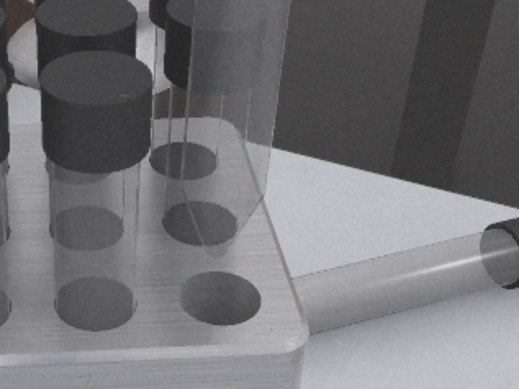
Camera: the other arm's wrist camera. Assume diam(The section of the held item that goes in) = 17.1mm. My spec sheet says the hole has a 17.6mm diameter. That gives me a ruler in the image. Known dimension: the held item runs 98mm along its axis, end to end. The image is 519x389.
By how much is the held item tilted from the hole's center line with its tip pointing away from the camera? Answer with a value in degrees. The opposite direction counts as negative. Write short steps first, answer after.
Tip at (215, 251)
50 mm back along its center line: (239, 23)
If it were straight, that would be at (235, 33)
The difference has a component of 11.6 px away from the camera
At about 2.47 px/mm, that's 11.6 / 2.47 = 4.7 mm
Its top leans asin(4.7 / 50) = 5° that way, so its tip points towards the camera
Answer: -5
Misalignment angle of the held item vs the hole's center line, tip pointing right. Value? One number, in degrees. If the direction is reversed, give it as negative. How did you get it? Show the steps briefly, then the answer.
Tip at (215, 251)
50 mm back along its center line: (239, 23)
If it were straight, that would be at (235, 33)
The difference has a component of 3.1 px right
At about 5.58 px/mm, that's 3.1 / 5.58 = 0.6 mm
Its top leans asin(0.6 / 50) = 1° that way, so its tip points left
Answer: -1
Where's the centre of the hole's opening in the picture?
(219, 297)
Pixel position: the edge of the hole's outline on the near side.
(217, 325)
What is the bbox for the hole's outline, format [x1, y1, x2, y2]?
[178, 271, 261, 325]
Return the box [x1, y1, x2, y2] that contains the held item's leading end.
[205, 245, 226, 257]
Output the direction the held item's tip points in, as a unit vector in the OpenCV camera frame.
[-0.01, 0.86, 0.52]
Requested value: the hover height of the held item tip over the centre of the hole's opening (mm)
11.2
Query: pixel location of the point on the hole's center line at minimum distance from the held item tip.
(223, 256)
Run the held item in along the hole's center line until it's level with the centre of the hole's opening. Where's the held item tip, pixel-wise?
(211, 292)
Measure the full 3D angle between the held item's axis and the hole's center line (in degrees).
5
